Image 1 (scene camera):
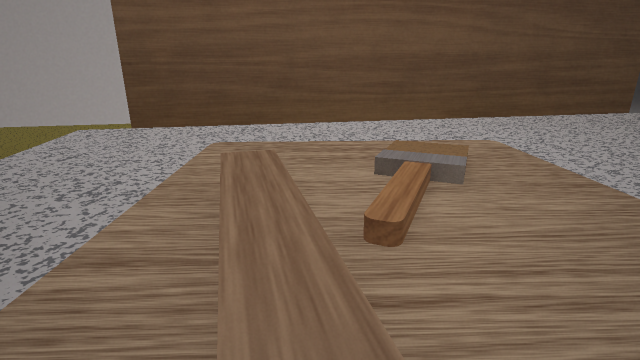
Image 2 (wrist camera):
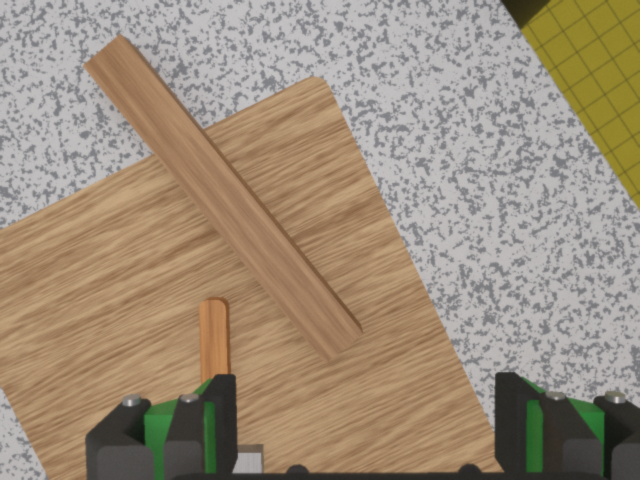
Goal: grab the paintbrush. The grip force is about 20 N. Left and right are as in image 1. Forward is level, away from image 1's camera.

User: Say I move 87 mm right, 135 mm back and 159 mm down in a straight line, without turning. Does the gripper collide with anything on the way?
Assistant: No
